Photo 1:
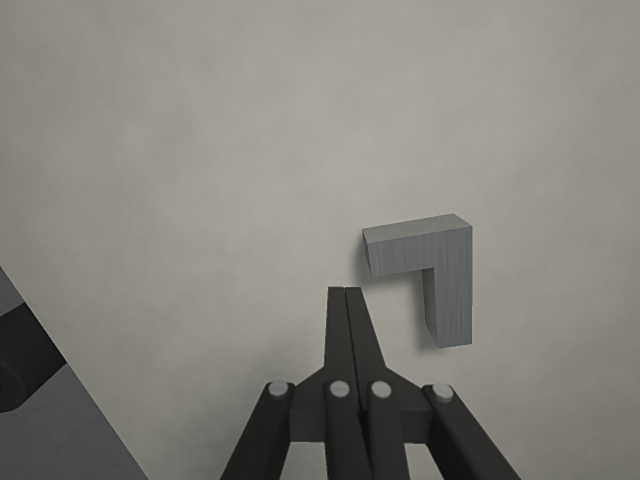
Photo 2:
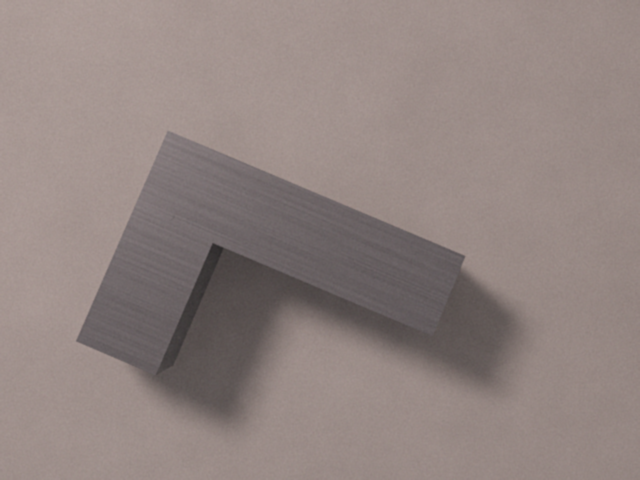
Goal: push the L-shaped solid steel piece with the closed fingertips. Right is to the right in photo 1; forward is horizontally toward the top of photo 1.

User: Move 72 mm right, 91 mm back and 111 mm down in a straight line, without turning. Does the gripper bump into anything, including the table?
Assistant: No
